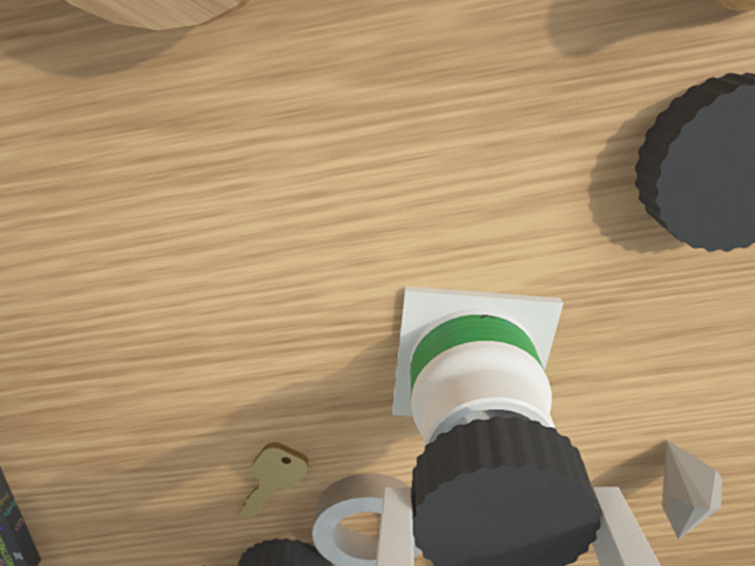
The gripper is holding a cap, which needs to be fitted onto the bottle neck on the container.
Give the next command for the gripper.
Swing the cap's back end 2.6° right and 2.2° toward the camera, pivoting on its leading end. Then push it straight on.
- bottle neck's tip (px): [491, 451]
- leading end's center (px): [496, 479]
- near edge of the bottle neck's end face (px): [480, 403]
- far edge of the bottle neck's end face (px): [500, 494]
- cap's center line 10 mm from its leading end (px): [501, 510]
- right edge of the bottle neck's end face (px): [555, 440]
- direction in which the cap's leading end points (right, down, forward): [0.04, -0.56, 0.83]
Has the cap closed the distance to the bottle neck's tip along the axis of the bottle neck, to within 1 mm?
no
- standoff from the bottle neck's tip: 10.3 mm
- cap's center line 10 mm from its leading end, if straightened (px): [503, 509]
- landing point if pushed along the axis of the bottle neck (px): [491, 451]
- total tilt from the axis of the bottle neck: 3.4°
